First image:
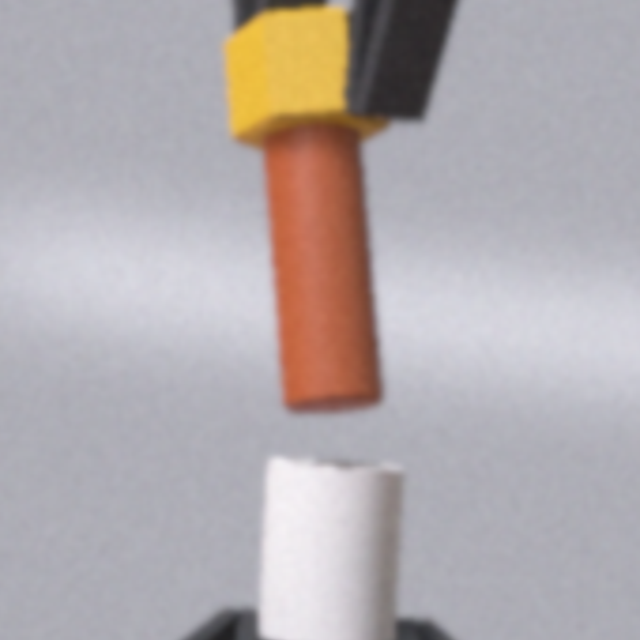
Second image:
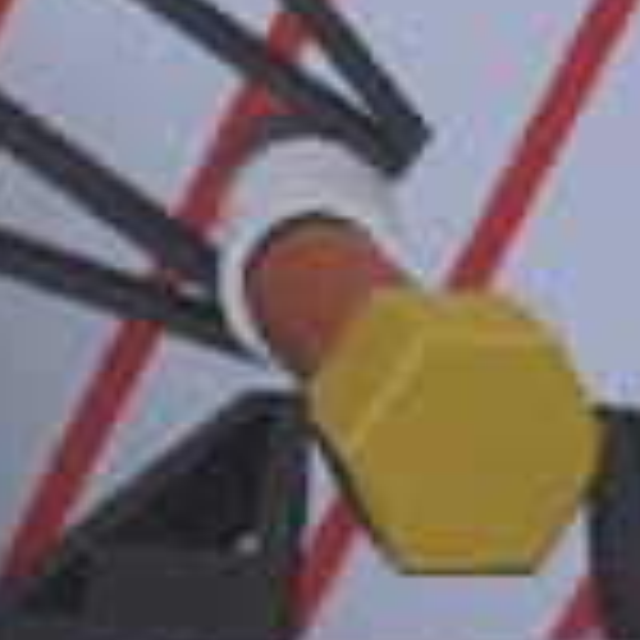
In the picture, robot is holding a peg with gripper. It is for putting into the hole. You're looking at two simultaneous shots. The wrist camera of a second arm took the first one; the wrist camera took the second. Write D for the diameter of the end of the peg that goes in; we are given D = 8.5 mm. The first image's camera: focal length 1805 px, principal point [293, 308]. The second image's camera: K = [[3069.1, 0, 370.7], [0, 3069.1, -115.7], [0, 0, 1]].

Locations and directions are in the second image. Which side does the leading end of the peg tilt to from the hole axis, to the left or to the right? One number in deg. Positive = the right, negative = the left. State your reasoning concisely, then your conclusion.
Leading end at [316, 294]
30 mm back along its center line: [464, 439]
If it were straight, that would be at [338, 459]
The difference has a component of 126.8 px to the right
At about 20.73 px/mm, that's 126.8 / 20.73 = 6.1 mm
Its tail end leans asin(6.1 / 30) = 12° that way, so its leading end points to the left
So: -12
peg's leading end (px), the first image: [334, 408]
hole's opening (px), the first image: [336, 464]
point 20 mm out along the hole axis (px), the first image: [349, 225]
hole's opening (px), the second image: [315, 283]
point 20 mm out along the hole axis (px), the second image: [328, 382]
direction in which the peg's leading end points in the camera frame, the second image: [-0.25, -0.11, 0.96]
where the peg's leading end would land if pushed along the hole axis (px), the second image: [314, 273]
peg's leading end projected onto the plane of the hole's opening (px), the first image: [331, 464]
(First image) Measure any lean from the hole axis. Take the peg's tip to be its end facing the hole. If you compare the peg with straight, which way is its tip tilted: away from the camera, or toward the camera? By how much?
Toward the camera, 9 degrees
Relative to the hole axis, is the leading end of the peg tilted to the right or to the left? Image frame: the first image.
right
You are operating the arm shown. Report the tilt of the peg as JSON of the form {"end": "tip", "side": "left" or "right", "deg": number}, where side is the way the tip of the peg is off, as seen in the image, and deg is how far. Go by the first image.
{"end": "tip", "side": "right", "deg": 8}
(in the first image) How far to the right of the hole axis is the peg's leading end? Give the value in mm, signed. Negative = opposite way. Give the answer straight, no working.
-0.5
